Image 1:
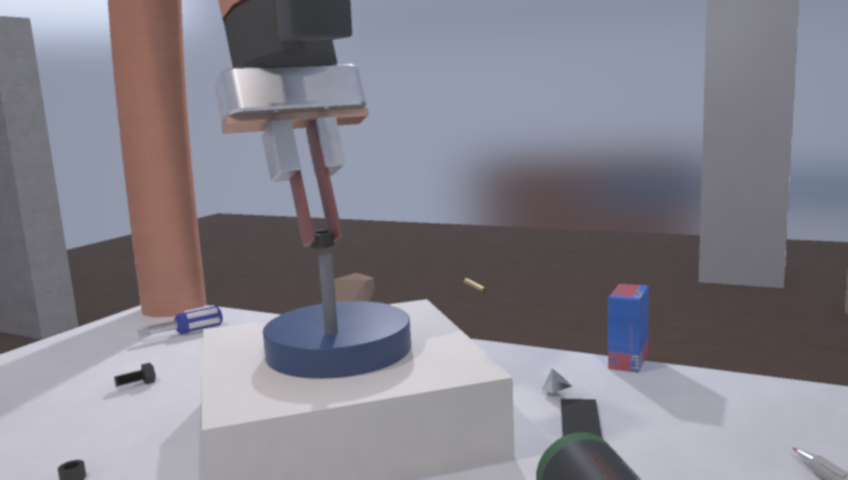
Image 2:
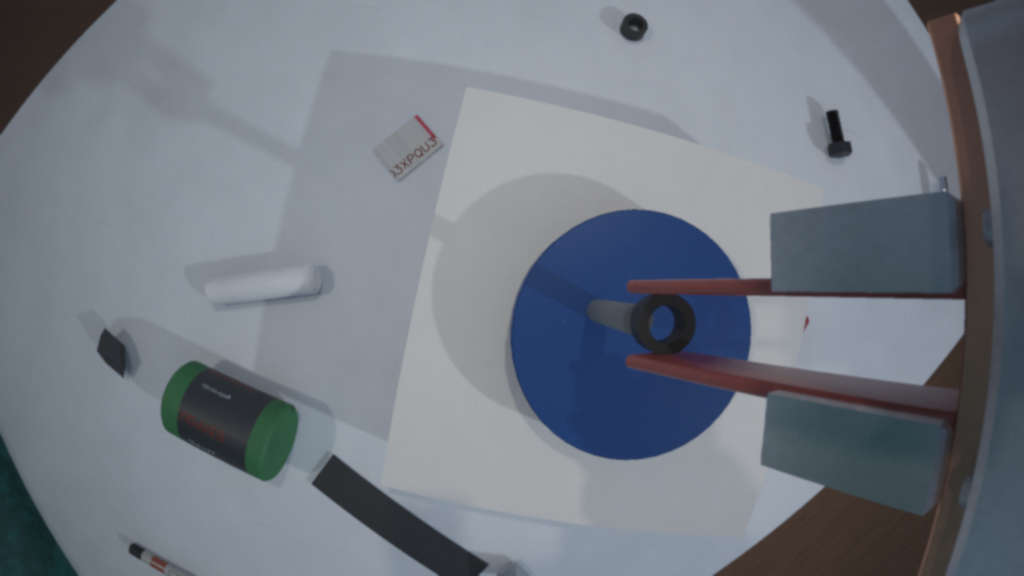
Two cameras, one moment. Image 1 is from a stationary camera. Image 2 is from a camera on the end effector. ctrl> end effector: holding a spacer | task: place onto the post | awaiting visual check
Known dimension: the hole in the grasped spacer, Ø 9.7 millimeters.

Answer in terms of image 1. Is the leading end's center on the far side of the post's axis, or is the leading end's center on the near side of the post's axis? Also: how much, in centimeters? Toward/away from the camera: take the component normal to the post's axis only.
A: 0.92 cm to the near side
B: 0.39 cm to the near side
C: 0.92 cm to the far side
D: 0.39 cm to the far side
D
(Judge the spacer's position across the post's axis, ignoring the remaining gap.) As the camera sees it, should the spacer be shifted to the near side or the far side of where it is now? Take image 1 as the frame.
the near side
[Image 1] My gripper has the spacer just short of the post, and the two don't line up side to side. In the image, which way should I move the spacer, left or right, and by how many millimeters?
Right, 1.1 mm
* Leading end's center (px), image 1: (322, 245)
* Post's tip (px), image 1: (325, 253)
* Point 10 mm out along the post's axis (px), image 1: (323, 238)
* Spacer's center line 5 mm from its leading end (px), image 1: (322, 238)
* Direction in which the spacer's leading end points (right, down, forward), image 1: [0.04, 0.97, 0.25]
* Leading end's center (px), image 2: (657, 322)
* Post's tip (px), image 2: (638, 320)
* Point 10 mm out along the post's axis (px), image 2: (649, 323)
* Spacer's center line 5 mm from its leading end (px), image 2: (662, 323)
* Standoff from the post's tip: 0.47 cm
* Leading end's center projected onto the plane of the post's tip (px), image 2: (652, 321)
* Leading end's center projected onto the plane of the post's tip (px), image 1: (323, 252)
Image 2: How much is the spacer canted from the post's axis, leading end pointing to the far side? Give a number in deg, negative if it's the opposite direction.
+2.7
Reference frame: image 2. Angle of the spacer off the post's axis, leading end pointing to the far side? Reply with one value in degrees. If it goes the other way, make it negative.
+2.7
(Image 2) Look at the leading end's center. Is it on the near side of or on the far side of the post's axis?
Far side
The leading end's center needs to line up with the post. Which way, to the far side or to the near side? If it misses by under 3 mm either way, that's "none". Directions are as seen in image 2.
Near side
